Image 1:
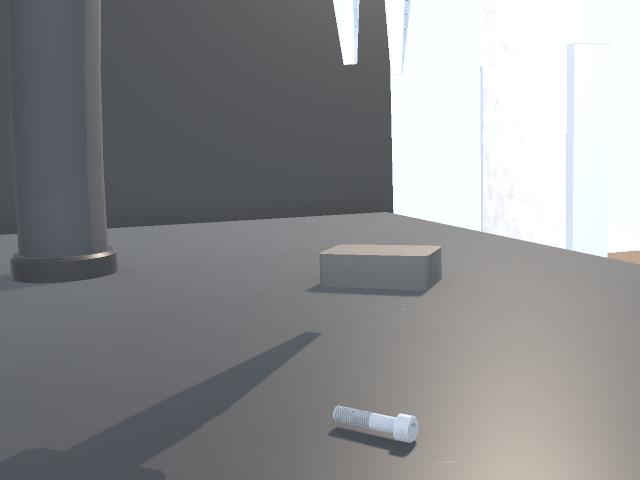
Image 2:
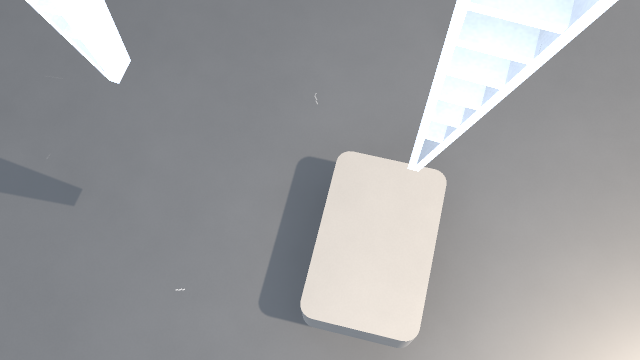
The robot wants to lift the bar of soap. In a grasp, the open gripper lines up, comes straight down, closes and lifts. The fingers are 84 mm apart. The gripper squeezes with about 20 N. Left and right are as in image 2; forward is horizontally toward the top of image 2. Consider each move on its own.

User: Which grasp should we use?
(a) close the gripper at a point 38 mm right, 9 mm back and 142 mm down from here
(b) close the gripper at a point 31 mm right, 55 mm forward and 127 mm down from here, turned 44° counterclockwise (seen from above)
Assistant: (a)

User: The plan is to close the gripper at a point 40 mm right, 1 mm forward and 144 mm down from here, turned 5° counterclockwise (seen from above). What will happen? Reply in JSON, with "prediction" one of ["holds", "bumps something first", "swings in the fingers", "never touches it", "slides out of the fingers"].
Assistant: {"prediction": "holds"}

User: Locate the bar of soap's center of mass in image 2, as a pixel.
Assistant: (374, 247)

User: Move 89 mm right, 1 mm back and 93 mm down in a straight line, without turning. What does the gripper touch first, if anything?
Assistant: Nothing

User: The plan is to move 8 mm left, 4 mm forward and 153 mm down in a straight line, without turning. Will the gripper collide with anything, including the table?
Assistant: Yes

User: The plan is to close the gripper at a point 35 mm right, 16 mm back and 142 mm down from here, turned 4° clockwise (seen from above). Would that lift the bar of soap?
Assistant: Yes.

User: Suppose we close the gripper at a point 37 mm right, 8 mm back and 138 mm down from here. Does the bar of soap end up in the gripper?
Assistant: Yes.

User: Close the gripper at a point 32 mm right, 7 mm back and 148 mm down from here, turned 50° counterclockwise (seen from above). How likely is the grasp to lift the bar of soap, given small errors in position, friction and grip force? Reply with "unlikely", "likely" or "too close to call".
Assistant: unlikely

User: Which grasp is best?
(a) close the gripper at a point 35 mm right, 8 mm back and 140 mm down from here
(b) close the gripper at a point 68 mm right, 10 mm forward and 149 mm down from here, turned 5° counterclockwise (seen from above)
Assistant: (a)

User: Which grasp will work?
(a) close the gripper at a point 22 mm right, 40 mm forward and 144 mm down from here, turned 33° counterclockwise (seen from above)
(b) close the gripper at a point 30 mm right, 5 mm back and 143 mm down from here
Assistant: (b)

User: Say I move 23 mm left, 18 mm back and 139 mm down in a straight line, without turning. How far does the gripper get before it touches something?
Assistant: About 133 mm
